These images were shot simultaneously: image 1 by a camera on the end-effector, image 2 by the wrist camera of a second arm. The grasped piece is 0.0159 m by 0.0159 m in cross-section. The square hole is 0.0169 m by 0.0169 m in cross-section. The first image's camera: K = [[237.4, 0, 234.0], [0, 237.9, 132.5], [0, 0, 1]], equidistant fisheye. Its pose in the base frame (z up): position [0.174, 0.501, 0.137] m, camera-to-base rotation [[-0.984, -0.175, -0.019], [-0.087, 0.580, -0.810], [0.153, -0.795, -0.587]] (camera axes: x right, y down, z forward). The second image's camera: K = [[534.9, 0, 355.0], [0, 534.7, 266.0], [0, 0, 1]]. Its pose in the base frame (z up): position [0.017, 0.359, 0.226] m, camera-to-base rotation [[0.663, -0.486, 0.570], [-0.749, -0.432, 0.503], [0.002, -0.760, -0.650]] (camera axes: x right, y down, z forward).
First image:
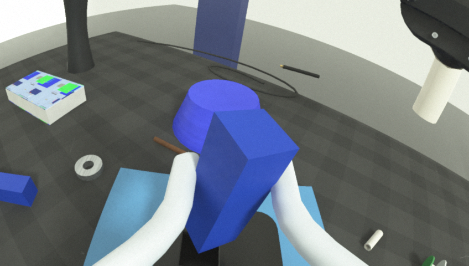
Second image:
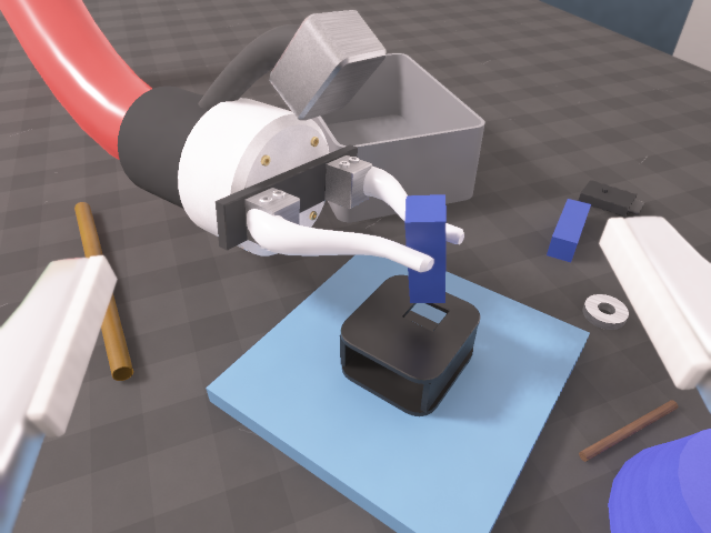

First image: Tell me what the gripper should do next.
Tilt the grasped piece's top 9 degrees left, pivoting on its tip. Roll it 30 degrees clockwise, as seen from its top. Move the grasped piece 2.3 mm left and 0.7 mm to the near side. Then slide it straight in.
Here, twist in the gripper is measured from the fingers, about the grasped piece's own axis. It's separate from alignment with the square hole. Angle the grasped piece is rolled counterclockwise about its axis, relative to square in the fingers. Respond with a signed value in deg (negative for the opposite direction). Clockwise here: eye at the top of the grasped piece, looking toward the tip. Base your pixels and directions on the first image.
30
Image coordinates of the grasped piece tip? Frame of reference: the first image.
(207, 229)
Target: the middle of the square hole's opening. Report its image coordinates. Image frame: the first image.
(199, 249)
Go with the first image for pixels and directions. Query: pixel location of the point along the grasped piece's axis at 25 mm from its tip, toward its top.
(226, 192)
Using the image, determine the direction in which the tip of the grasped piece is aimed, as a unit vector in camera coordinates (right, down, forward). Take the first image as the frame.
[-0.31, 0.75, 0.58]
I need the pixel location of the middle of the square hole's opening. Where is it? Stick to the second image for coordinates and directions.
(425, 312)
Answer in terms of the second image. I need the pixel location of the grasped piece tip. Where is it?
(427, 289)
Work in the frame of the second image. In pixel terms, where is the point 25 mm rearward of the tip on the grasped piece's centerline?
(426, 252)
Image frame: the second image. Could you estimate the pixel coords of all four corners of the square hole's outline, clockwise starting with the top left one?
(419, 296), (449, 310), (432, 330), (401, 315)
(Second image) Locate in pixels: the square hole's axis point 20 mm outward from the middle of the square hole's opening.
(429, 282)
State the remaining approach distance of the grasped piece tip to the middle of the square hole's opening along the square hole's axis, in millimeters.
17.6 mm
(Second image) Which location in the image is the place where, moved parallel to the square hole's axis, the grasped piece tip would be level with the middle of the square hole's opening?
(424, 316)
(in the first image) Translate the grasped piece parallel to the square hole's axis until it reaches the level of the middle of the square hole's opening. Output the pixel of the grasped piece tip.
(205, 248)
